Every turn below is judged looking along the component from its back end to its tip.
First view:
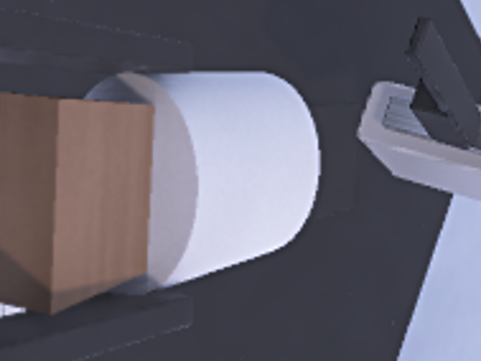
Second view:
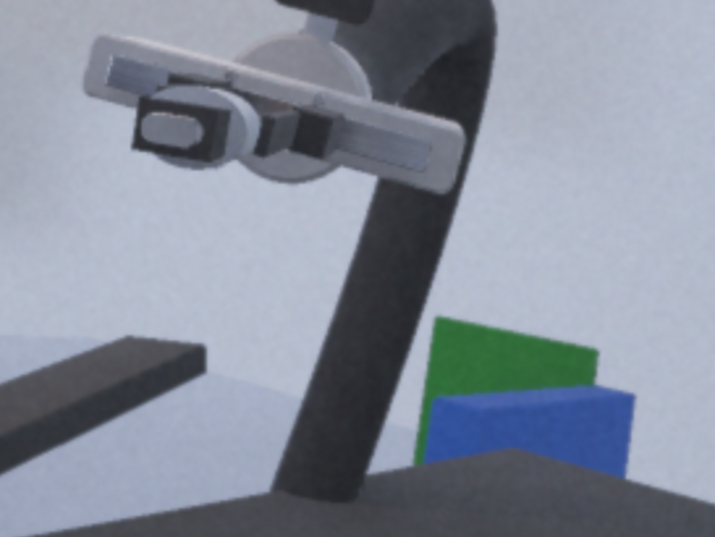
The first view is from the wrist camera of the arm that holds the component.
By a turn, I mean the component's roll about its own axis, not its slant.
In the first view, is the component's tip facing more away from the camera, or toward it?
Away

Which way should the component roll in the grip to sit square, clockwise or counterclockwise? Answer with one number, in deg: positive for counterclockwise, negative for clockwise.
5.9
